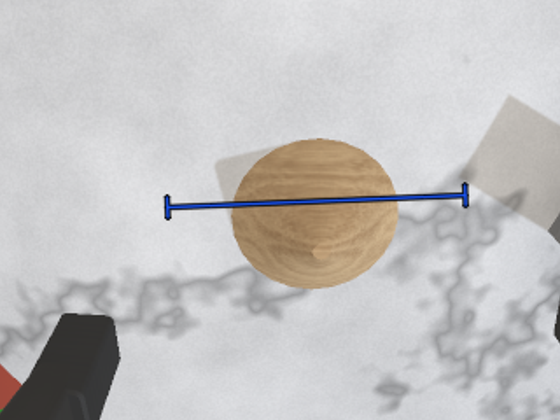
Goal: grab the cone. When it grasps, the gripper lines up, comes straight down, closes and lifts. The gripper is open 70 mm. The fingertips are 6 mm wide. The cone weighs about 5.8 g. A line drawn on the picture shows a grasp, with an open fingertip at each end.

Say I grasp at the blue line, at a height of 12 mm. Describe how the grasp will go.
It slips out as the fingers close.
